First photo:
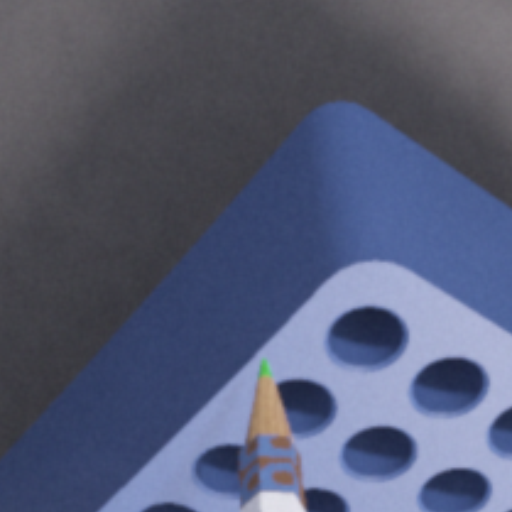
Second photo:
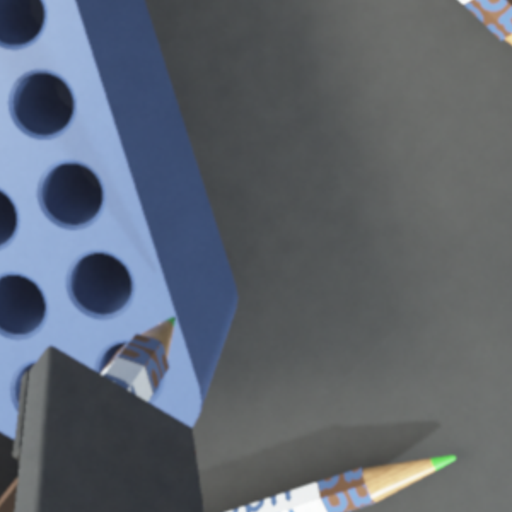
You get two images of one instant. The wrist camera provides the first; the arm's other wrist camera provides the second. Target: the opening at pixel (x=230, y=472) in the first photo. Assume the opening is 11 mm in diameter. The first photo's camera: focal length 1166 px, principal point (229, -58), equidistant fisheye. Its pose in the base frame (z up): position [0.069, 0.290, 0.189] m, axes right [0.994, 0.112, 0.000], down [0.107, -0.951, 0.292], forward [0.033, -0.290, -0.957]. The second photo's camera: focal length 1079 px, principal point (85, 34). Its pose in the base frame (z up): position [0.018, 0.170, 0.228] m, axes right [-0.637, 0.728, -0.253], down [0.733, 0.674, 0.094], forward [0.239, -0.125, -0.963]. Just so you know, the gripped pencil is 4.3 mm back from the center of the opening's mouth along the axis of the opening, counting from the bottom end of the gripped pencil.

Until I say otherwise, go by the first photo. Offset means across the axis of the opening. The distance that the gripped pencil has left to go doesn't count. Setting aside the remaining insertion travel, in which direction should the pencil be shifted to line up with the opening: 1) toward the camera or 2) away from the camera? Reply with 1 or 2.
2
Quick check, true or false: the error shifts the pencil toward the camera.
True
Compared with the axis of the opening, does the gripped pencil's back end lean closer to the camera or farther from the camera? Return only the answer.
Farther
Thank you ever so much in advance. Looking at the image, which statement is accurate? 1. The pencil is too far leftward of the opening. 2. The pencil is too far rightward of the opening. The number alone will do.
2
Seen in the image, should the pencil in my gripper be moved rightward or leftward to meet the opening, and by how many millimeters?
Leftward, 5.2 mm
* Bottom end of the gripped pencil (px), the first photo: (264, 360)
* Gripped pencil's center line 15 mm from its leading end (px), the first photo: (268, 434)
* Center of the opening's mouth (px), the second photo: (71, 194)
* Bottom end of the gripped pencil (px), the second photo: (173, 318)
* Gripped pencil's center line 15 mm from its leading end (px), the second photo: (150, 350)
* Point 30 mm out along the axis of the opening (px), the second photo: (16, 244)
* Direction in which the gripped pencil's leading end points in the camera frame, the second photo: [0.31, -0.07, 0.95]
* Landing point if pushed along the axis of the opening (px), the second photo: (177, 309)
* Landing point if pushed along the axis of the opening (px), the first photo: (263, 342)
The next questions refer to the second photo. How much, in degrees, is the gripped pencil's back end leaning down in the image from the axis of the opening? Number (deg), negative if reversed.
-1
